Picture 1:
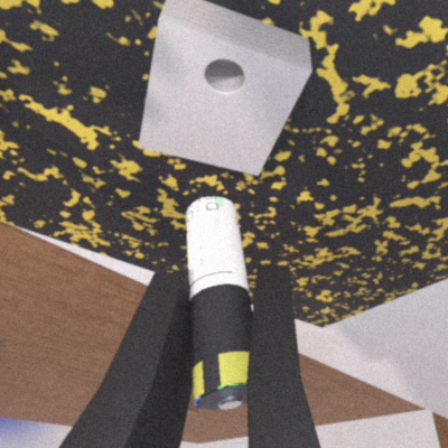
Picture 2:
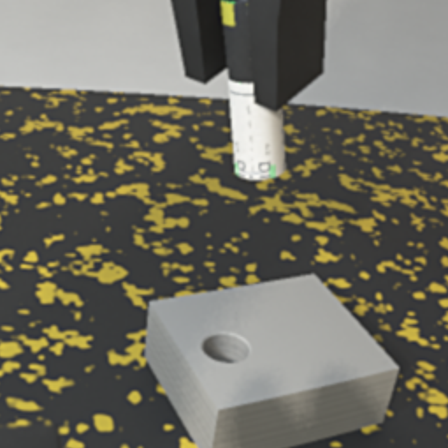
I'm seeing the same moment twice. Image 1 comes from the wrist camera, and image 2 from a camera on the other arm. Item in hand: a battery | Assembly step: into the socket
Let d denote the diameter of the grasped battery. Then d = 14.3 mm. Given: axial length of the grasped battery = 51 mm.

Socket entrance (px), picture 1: (224, 77)
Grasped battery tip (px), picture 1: (211, 212)
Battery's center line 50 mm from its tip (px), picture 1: (230, 398)
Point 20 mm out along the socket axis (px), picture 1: (220, 111)
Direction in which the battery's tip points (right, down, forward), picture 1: [-0.21, -0.70, 0.68]
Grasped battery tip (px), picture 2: (260, 171)
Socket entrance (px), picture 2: (226, 347)
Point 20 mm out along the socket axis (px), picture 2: (233, 294)
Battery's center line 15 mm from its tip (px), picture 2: (257, 120)
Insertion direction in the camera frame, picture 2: [-0.03, 0.86, 0.50]
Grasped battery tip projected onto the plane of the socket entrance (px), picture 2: (235, 340)
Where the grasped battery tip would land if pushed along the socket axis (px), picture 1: (227, 87)
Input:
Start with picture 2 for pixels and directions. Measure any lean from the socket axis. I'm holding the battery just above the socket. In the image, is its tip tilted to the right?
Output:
Yes
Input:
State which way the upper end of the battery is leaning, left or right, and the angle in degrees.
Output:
Left, 10 degrees
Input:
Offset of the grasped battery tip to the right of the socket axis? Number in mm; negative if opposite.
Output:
2.7
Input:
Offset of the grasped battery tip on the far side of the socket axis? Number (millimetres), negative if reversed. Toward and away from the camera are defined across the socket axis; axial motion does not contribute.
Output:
4.0
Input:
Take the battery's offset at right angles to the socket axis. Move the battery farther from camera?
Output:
No
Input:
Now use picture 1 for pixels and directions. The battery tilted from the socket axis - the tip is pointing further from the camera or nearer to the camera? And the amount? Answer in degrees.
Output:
Further, 6 deg
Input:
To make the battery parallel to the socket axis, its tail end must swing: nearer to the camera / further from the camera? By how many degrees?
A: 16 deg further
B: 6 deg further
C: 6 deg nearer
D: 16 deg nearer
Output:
B
